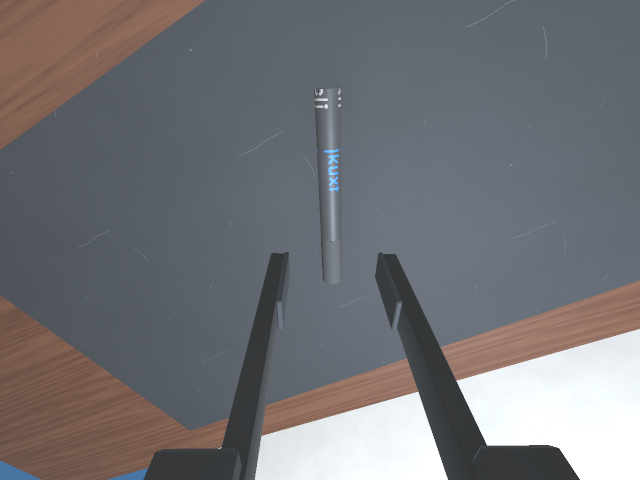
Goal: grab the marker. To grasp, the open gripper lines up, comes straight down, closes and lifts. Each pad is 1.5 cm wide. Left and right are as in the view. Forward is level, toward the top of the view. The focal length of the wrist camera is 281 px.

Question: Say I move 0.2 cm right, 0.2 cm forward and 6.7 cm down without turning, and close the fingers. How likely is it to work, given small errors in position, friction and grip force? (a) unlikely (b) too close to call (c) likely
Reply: a
